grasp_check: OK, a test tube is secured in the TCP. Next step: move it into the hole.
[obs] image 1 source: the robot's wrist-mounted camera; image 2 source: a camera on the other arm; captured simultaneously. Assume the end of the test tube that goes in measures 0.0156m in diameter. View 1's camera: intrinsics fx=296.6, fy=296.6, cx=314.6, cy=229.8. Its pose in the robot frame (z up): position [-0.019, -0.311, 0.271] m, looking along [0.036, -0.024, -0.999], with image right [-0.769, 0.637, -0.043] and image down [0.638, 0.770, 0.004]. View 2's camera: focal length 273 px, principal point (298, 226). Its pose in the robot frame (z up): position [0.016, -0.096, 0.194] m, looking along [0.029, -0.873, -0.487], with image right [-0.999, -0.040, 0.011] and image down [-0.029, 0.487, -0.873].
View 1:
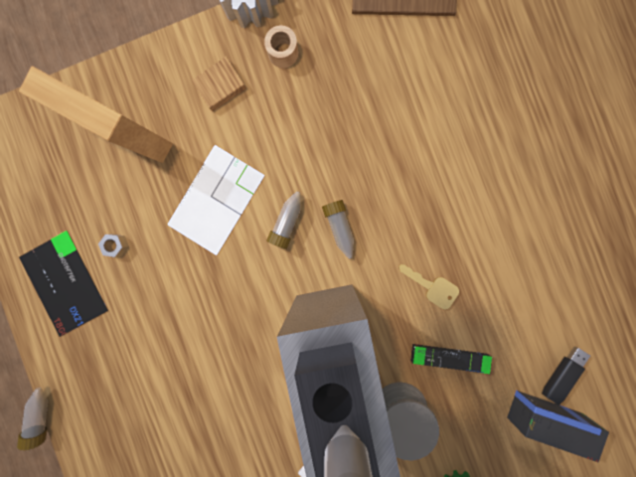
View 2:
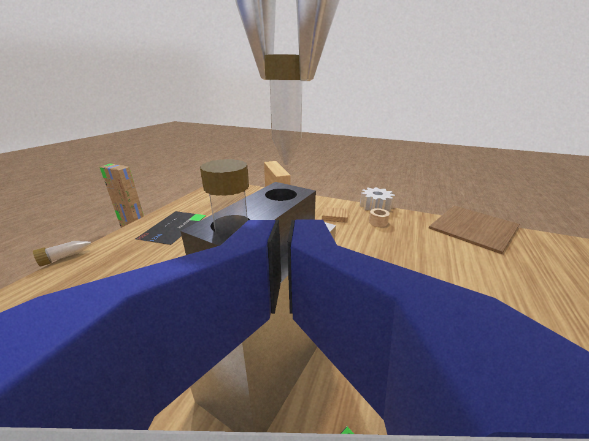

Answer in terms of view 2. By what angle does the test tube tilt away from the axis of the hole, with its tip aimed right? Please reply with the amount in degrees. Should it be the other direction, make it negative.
0
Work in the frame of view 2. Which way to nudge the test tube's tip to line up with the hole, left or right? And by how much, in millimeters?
Left, 4 mm
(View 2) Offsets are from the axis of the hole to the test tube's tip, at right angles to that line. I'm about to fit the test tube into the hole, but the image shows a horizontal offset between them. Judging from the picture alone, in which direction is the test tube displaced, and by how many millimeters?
Right, 4 mm.
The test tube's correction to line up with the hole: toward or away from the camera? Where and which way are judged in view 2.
Away
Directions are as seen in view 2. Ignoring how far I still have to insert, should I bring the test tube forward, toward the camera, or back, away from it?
I should bring it back.
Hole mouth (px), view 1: (332, 403)
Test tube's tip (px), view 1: (344, 429)
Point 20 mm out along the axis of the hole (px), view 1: (333, 432)
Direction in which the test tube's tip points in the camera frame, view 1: [0.04, 0.00, 1.00]
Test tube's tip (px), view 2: (286, 163)
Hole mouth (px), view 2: (281, 194)
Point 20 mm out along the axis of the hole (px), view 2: (280, 161)
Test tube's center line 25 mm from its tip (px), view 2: (286, 115)
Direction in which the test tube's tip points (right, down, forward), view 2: [-0.01, 0.87, 0.49]
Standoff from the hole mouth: 19 mm
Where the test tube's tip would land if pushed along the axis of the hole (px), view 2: (287, 196)
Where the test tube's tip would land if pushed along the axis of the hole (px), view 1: (342, 402)
